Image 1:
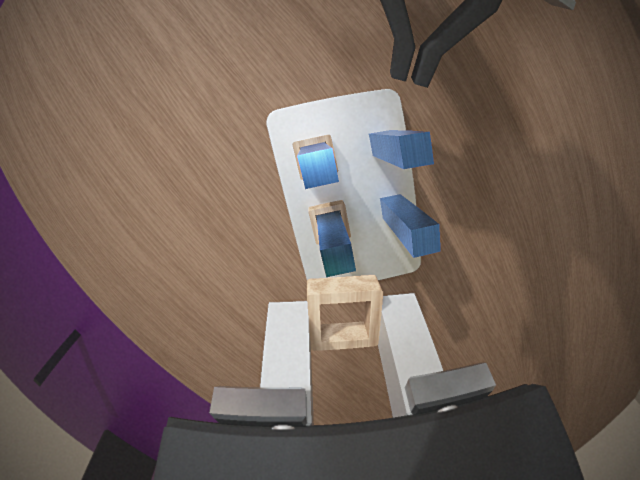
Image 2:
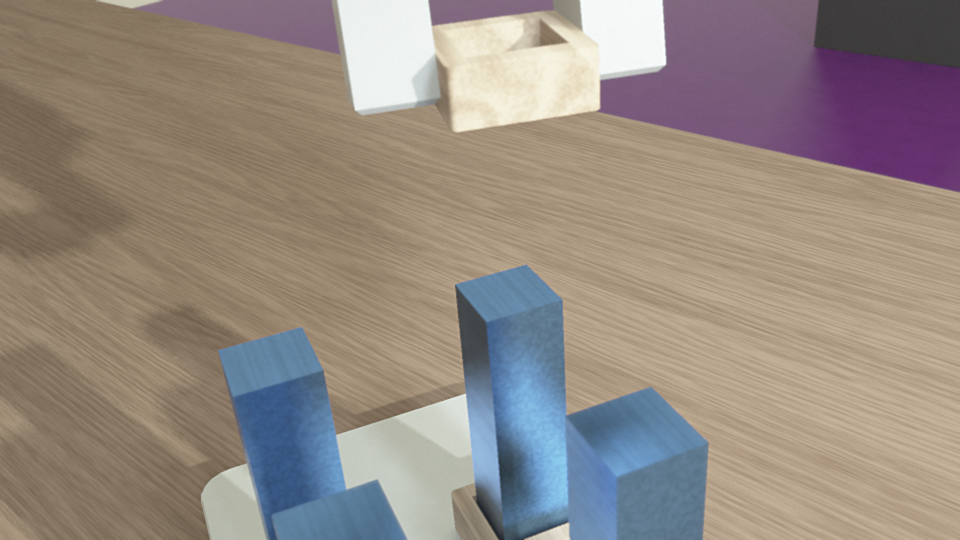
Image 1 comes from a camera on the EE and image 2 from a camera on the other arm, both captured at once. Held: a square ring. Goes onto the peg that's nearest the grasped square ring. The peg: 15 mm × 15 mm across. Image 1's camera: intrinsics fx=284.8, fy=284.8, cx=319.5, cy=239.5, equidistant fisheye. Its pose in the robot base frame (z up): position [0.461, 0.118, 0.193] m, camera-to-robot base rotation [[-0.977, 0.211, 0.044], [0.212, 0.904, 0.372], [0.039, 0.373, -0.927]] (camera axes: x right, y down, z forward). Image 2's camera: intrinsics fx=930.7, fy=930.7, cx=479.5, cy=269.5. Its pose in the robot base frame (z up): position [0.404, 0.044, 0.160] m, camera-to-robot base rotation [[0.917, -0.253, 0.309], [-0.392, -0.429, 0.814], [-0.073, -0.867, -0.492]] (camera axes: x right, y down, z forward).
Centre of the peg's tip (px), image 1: (338, 260)
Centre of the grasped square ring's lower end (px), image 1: (342, 305)
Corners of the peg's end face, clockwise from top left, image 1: (319, 250), (351, 243), (356, 271), (326, 277)
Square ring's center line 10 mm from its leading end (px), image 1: (345, 322)
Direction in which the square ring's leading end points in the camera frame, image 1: [-0.04, -0.37, 0.93]
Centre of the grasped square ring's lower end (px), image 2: (508, 98)
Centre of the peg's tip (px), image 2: (507, 291)
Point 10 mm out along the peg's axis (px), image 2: (504, 243)
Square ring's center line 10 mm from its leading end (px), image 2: (504, 38)
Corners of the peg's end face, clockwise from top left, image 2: (454, 284), (526, 264), (562, 299), (486, 322)
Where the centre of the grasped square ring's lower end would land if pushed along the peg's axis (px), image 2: (519, 290)
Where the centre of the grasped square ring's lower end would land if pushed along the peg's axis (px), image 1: (333, 260)
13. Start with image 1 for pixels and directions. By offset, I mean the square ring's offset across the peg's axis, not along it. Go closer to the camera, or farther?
Farther.
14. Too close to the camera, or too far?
Too close.
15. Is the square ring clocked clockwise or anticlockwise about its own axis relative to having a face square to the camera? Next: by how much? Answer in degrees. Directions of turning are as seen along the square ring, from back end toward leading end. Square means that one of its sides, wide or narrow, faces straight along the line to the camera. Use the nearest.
8.5° clockwise
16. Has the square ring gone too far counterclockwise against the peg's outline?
No
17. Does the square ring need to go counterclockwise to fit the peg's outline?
Yes
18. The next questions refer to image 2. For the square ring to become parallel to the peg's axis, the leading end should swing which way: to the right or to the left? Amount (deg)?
0.0°
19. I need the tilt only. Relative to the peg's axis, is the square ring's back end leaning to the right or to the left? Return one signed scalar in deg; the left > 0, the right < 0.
0.0
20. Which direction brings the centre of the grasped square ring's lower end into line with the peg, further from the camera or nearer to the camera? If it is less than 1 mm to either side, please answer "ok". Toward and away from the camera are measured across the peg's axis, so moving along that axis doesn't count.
ok
